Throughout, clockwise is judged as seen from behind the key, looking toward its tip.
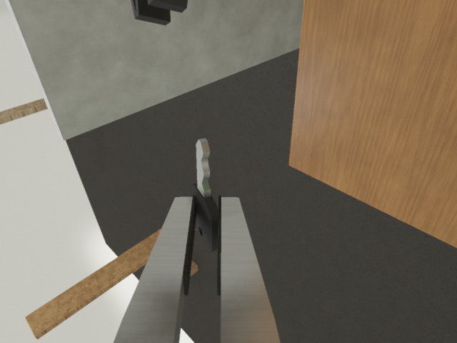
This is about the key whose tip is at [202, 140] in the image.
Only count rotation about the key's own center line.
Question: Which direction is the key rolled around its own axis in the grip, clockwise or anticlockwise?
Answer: Clockwise
